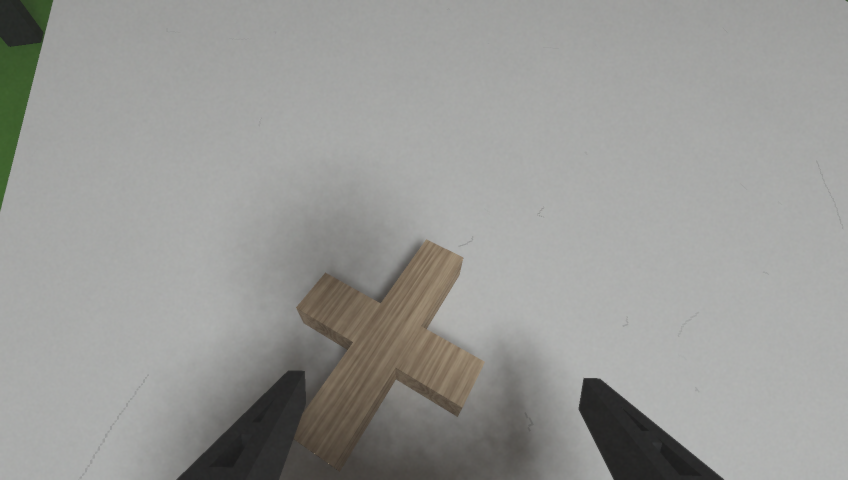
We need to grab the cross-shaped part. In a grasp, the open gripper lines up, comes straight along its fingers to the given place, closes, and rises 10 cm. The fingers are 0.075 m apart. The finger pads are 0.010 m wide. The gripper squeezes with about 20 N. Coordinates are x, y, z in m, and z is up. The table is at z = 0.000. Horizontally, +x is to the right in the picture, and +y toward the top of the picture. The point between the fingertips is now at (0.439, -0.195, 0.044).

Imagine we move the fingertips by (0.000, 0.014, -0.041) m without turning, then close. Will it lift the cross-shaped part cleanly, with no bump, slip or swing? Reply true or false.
false

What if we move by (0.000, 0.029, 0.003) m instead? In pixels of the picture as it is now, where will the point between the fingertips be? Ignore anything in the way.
(442, 289)

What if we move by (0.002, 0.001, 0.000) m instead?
(452, 386)

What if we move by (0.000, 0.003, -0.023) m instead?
(438, 398)

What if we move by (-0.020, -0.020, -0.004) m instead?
(363, 474)
